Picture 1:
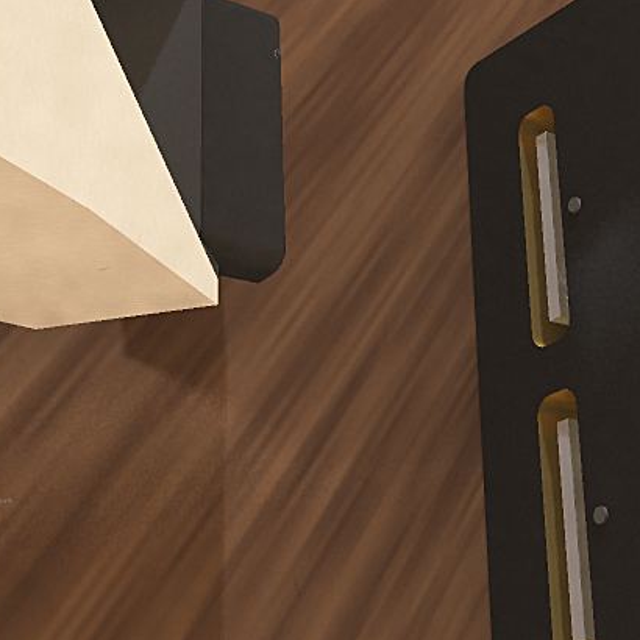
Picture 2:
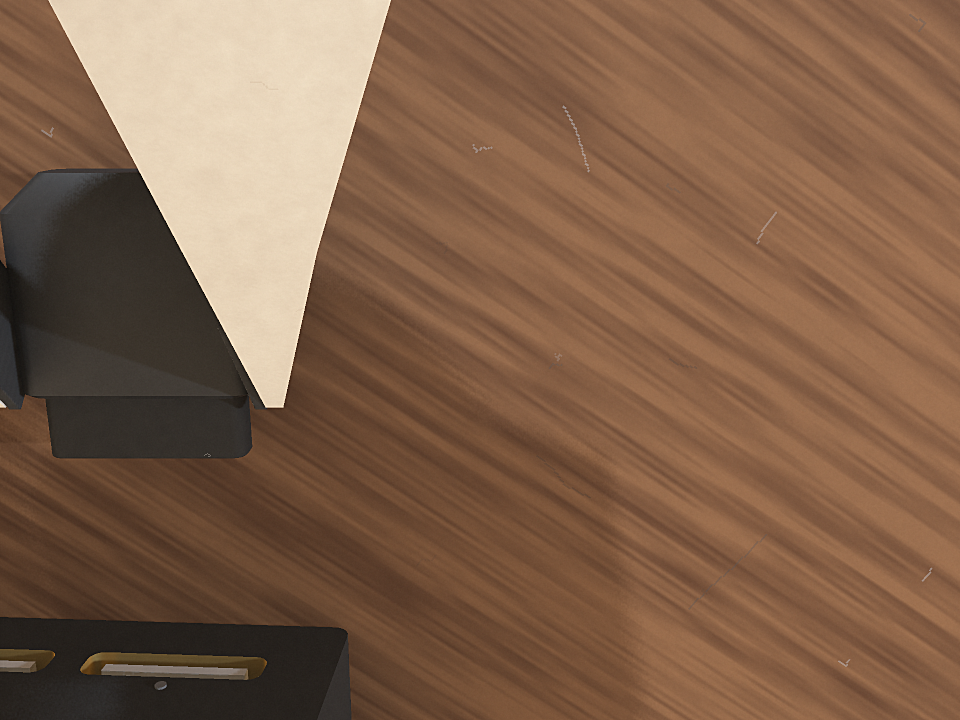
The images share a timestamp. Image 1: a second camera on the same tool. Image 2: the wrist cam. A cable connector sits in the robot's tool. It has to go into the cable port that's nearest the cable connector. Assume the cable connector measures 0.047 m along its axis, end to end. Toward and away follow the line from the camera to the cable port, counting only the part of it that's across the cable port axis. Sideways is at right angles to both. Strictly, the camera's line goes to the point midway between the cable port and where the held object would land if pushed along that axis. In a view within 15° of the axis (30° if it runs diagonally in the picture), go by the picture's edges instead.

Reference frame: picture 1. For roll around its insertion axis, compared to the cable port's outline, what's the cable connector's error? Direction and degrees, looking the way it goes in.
Counterclockwise 3°

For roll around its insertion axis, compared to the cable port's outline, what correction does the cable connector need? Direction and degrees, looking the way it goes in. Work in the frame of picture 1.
Clockwise 3°

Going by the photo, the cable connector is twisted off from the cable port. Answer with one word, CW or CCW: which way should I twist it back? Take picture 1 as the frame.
CW
